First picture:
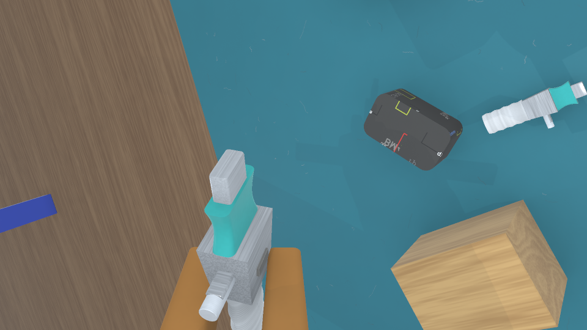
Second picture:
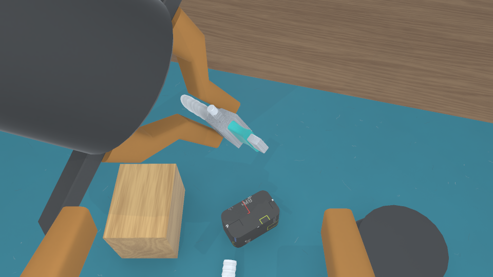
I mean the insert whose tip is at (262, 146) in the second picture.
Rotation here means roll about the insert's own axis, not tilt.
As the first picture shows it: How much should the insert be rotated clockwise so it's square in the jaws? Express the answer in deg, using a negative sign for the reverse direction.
-15
